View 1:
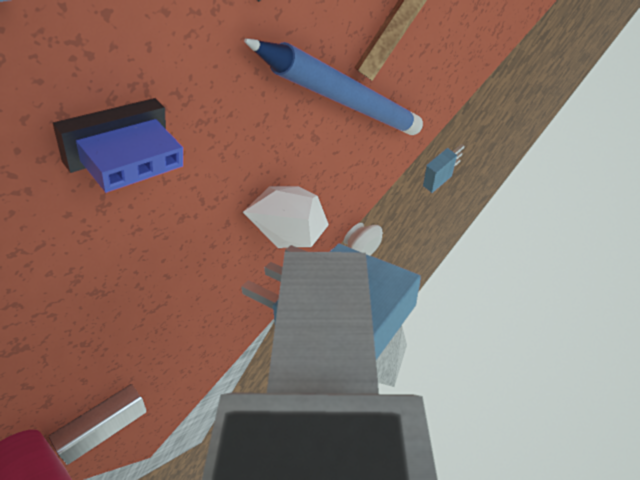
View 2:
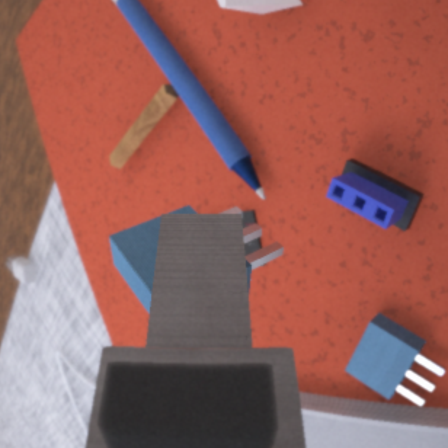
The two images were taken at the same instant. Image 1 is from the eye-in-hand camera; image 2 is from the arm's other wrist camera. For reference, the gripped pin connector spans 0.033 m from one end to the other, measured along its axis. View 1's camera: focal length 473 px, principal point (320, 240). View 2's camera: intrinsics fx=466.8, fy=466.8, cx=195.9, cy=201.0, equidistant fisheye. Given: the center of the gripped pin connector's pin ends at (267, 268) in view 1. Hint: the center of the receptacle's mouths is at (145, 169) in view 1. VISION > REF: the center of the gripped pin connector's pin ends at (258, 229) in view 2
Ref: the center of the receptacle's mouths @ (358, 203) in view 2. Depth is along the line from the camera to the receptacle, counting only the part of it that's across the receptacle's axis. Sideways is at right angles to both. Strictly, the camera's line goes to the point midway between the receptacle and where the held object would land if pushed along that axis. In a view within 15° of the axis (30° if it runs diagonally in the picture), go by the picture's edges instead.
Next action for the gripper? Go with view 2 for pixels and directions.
Swing the gripped pin connector's tail end 2.1 degrees toward the top of the picture and 20.5 degrees toward the viewer, pivoting on its leading end. Move the gripped pin connector 4.1 mm toward the bottom of the picture and 5.1 mm toward the viewer. Then guide it straight in.
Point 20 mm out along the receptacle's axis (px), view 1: (185, 214)
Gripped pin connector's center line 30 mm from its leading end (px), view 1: (379, 318)
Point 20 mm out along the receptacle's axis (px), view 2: (330, 216)
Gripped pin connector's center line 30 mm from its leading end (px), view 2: (148, 278)
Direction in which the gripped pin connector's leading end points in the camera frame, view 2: [0.85, -0.33, 0.42]
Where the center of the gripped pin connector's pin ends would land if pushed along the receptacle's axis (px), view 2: (341, 196)
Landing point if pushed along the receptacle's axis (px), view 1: (166, 159)
